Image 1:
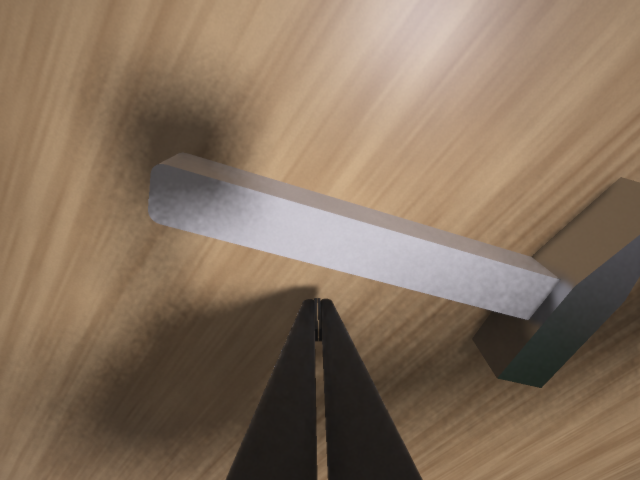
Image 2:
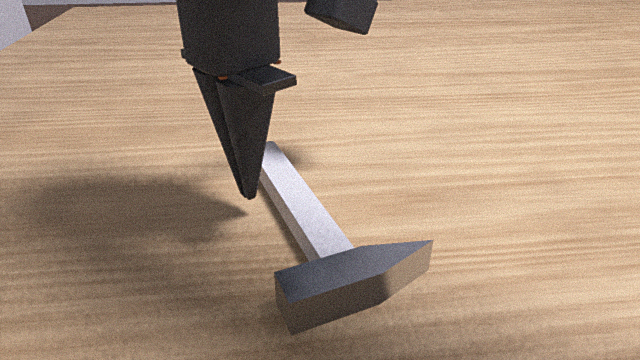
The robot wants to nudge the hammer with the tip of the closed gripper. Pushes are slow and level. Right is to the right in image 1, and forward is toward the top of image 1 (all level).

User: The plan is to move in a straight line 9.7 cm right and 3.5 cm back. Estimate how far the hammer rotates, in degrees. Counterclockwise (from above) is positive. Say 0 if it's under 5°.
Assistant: 27

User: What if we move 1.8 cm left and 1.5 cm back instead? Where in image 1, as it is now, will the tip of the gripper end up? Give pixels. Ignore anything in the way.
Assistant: (276, 331)
